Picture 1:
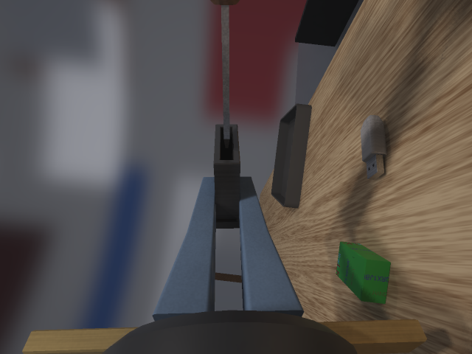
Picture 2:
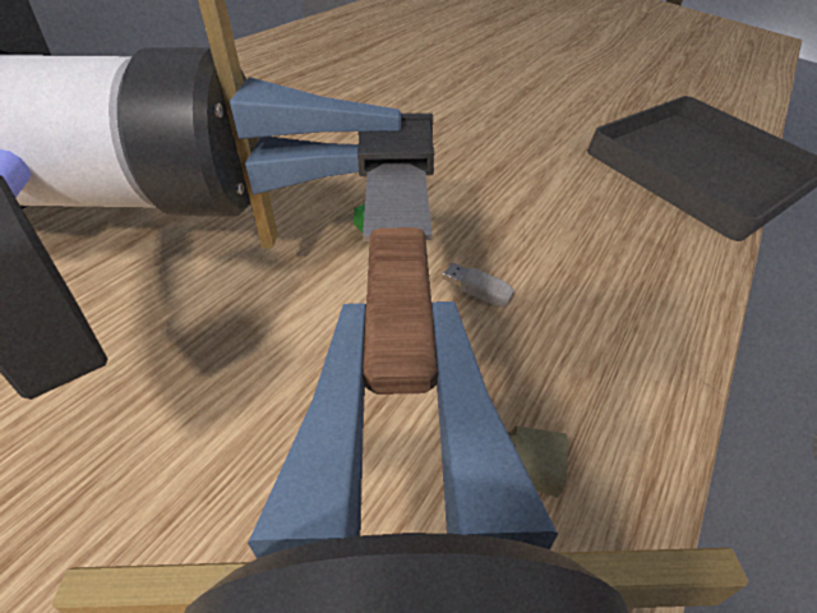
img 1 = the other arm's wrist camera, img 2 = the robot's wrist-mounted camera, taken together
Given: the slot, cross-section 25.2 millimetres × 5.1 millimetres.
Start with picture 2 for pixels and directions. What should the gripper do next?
It's lined up and straight, so guide it straight in.
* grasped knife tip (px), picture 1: (226, 141)
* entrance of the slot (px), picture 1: (226, 141)
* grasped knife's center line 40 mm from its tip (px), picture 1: (225, 36)
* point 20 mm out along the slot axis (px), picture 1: (226, 95)
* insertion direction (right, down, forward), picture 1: [-0.01, 0.77, 0.64]
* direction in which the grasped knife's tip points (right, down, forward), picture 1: [-0.01, 0.77, 0.64]
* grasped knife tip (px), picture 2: (396, 165)
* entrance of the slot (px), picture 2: (396, 165)
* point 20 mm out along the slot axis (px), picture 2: (396, 190)
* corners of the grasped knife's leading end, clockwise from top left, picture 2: (383, 164), (409, 163), (409, 166), (383, 166)
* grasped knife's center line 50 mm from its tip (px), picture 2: (397, 238)
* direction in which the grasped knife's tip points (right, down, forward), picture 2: [-0.03, -0.69, 0.73]
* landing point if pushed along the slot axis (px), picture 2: (396, 165)
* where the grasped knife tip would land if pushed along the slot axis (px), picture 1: (226, 141)
